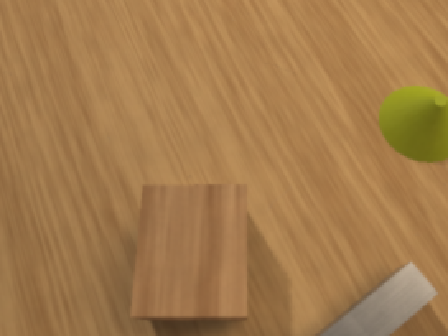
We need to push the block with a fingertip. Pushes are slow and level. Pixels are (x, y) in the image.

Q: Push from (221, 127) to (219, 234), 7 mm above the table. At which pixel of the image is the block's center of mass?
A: (196, 254)

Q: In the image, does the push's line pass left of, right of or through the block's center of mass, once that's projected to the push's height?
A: Right of it

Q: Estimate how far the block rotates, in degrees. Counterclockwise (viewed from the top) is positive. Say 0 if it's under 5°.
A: -29
